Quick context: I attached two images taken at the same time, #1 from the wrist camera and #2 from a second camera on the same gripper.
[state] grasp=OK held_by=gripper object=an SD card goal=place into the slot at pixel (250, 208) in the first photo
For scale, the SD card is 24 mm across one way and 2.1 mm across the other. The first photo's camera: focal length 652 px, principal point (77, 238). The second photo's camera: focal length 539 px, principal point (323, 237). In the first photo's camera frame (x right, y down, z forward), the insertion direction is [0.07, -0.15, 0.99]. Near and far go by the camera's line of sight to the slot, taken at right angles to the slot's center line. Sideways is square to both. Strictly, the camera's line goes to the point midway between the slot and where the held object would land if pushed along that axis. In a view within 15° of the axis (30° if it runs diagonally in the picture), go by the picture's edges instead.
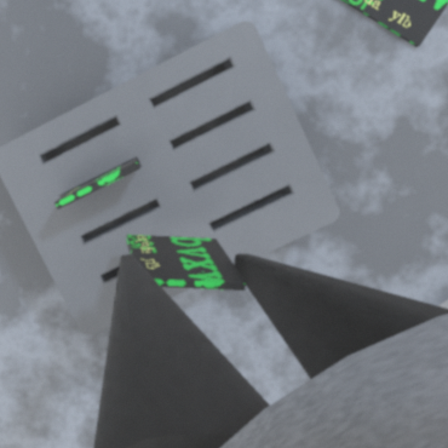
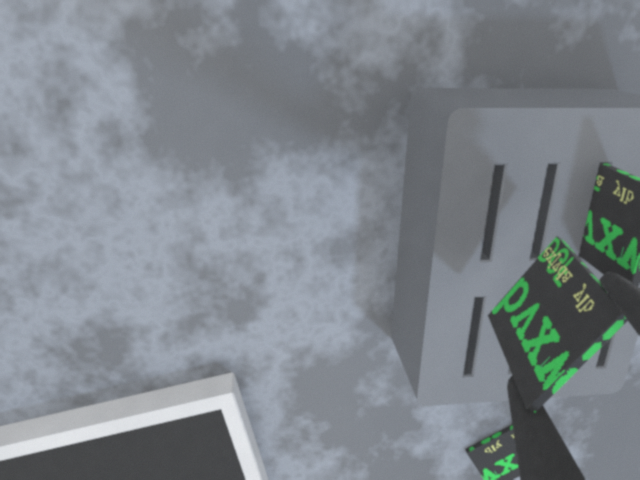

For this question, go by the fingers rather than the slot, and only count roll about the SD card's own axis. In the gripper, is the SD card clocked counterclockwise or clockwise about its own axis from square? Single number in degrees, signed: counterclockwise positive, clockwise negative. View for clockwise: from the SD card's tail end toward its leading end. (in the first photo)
-3

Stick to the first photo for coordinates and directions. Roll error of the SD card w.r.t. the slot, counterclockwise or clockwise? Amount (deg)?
clockwise, 30°

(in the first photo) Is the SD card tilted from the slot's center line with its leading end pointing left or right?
left

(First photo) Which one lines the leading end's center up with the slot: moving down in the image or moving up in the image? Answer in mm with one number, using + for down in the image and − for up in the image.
-7

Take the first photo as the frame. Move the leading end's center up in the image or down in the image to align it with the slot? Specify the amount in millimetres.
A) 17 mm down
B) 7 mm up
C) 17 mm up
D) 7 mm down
B

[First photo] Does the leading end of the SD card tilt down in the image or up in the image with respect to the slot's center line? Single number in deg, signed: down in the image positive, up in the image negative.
-9
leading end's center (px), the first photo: (171, 240)
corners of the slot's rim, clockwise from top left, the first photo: (209, 223), (289, 185), (292, 193), (213, 230)
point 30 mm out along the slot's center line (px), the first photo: (274, 221)
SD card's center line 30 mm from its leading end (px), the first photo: (190, 281)
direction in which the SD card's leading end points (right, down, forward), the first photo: [-0.01, -0.31, 0.95]
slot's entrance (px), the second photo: (473, 338)
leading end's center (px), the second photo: (524, 278)
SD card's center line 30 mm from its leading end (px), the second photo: (572, 358)
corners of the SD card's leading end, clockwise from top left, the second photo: (556, 235), (564, 240), (494, 319), (487, 314)
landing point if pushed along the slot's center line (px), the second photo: (501, 255)
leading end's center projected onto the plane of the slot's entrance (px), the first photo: (168, 233)

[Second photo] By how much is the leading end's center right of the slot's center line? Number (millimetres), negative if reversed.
18
